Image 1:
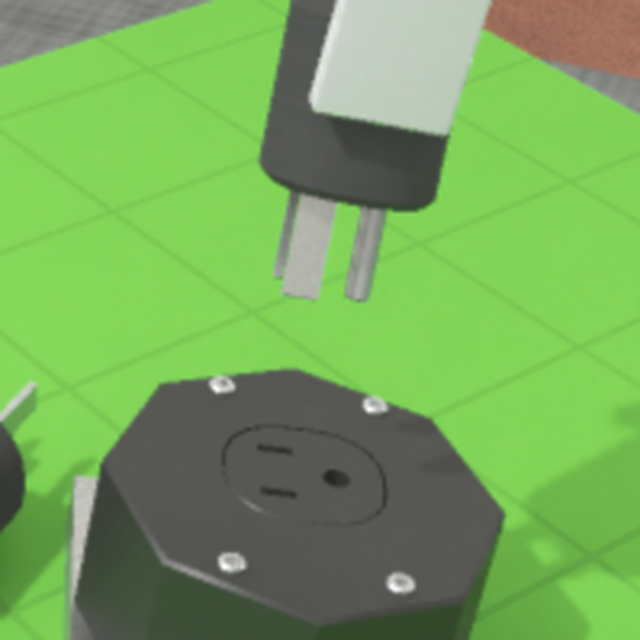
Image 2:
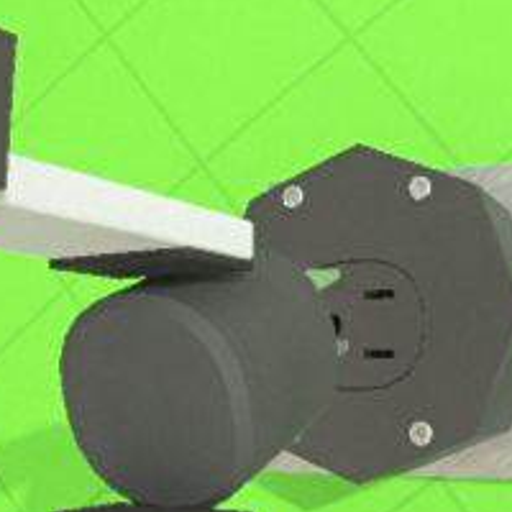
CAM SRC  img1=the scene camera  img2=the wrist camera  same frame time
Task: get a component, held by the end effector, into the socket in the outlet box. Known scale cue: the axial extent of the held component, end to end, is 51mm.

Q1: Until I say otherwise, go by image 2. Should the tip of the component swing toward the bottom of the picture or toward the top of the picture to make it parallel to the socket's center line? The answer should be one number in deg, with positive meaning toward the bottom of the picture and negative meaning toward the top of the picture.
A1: +19.7

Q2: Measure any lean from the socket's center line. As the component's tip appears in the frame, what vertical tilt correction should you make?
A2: Tip tilted down

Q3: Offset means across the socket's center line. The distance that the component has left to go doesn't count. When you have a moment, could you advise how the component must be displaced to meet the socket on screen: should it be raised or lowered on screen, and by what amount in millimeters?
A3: Lowered, 0.9 mm

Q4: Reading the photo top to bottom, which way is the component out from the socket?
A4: Toward the top

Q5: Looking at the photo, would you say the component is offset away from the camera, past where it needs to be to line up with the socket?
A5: No

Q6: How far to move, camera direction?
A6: 4.5 mm away from the camera.

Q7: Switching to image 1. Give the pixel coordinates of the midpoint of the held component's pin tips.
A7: x=322, y=293

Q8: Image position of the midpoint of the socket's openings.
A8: x=304, y=474

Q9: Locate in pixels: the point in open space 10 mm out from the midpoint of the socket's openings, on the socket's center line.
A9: x=315, y=430

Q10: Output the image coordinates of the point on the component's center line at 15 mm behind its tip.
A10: x=340, y=209

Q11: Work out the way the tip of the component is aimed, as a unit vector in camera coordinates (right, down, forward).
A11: [-0.19, 0.97, 0.16]

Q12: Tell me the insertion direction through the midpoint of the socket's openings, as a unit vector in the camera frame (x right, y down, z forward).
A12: [-0.16, 0.86, 0.49]

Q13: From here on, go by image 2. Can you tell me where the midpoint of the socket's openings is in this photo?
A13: x=356, y=324

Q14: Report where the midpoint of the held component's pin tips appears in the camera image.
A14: x=301, y=310

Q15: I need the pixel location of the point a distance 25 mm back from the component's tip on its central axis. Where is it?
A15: x=234, y=353

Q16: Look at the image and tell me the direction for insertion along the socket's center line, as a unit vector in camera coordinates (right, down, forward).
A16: [0.34, 0.00, 0.94]

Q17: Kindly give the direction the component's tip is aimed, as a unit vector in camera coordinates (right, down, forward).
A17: [0.35, -0.33, 0.88]

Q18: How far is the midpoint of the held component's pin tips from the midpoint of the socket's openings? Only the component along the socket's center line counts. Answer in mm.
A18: 39.0 mm

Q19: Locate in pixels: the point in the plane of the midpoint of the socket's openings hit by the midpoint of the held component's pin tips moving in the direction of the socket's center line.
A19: x=376, y=324

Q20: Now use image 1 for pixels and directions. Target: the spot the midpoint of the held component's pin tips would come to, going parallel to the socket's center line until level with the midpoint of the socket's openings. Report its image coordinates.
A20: x=279, y=471

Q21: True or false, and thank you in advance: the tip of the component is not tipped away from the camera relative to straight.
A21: True
